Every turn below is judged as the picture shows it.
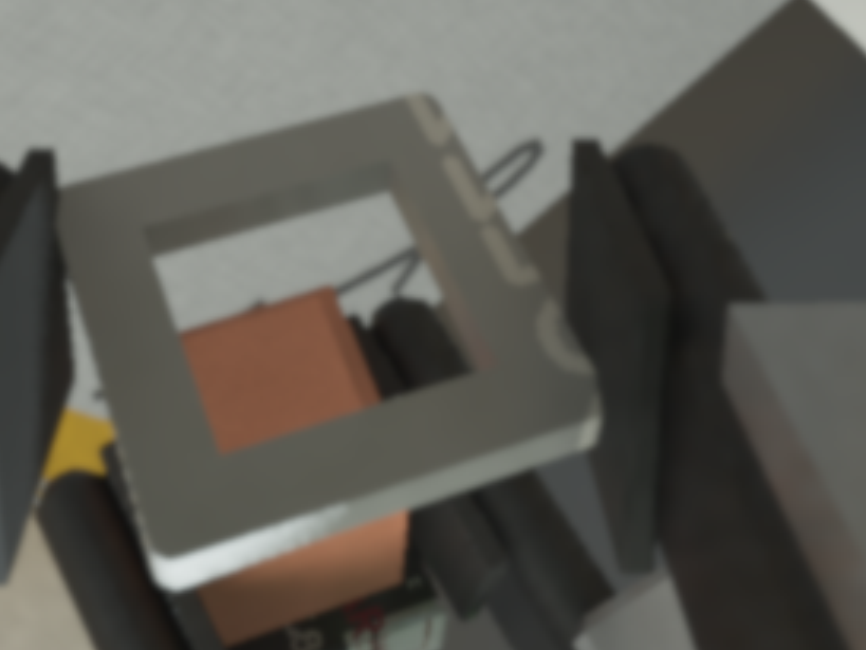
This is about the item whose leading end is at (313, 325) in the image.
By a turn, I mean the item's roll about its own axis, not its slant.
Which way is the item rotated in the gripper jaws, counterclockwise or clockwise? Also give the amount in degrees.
counterclockwise, 20°
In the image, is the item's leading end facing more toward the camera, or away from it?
away
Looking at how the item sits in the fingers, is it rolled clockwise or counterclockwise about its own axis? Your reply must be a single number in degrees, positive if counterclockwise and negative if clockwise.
20
